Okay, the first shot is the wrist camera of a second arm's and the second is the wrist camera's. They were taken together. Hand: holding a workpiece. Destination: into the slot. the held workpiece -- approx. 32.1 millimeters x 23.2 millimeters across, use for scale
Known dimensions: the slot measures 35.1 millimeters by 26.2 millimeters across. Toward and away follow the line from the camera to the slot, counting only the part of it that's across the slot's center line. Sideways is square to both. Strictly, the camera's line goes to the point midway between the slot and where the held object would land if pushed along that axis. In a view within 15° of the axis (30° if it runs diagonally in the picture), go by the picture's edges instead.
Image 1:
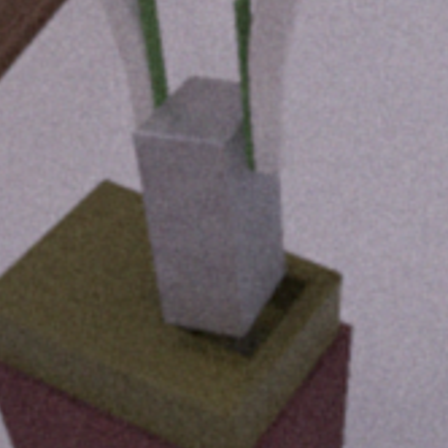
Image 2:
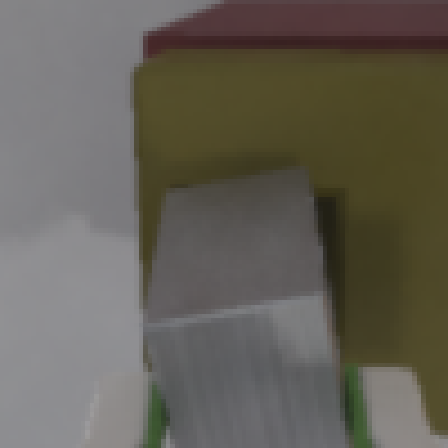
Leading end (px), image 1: [226, 298]
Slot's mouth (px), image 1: [240, 297]
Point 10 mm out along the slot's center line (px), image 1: [239, 270]
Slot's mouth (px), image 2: [258, 297]
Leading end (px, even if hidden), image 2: [254, 267]
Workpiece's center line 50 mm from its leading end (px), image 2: [257, 408]
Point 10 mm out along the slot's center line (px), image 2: [250, 314]
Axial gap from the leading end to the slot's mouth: 5 mm
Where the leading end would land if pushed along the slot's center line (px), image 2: [258, 259]
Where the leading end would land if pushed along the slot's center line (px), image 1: [227, 311]

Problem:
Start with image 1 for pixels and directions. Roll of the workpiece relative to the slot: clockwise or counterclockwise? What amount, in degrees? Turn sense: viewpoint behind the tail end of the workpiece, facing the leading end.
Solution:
Counterclockwise, 10 deg

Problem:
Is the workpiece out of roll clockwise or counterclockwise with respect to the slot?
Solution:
Counterclockwise

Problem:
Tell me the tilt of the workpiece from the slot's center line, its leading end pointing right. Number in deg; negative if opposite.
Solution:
2

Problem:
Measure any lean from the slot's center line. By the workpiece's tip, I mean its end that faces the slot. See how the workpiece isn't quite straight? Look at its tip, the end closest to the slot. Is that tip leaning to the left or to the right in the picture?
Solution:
Right

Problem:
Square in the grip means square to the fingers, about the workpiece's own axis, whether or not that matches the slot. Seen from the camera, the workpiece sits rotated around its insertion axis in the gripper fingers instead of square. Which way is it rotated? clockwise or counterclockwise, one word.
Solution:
counterclockwise

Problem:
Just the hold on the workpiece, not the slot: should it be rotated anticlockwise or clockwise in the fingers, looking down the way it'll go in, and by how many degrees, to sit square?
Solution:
Clockwise, 10°

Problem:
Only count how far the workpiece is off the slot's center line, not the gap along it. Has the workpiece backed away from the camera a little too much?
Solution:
No

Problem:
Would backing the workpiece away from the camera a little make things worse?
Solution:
No

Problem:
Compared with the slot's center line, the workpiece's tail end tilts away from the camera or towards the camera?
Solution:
Away

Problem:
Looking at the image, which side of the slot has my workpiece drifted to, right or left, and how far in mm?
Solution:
Left, 4 mm

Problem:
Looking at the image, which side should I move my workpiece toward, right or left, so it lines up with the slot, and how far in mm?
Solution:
Right, 4 mm
